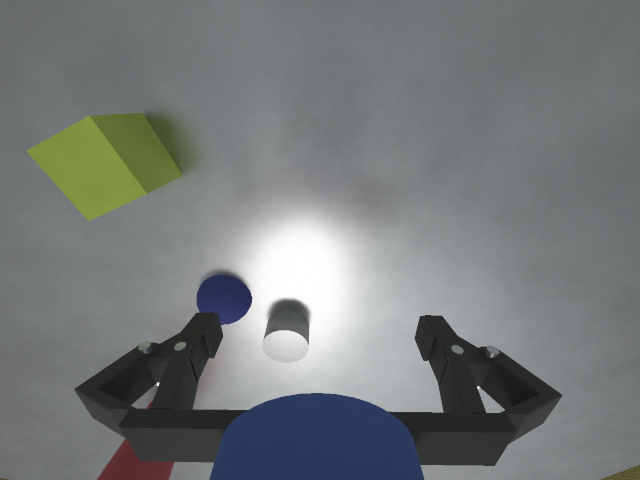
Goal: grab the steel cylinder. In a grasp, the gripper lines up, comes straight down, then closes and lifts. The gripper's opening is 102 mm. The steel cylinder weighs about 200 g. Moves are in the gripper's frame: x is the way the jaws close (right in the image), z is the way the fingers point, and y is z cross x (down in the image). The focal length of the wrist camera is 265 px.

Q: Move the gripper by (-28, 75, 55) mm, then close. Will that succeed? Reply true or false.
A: true

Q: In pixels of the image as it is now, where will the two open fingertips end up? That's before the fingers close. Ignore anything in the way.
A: (224, 342) and (346, 343)

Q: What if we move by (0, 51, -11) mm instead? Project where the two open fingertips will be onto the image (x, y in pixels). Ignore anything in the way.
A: (229, 405) and (407, 407)

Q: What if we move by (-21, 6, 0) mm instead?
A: (183, 331) and (375, 334)

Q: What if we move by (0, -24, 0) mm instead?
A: (213, 287) and (425, 289)

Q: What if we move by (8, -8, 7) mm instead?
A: (238, 303) and (429, 305)

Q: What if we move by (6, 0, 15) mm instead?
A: (240, 305) and (418, 307)

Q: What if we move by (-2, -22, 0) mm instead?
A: (210, 290) and (421, 293)

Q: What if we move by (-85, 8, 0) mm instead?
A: (64, 334) and (254, 336)
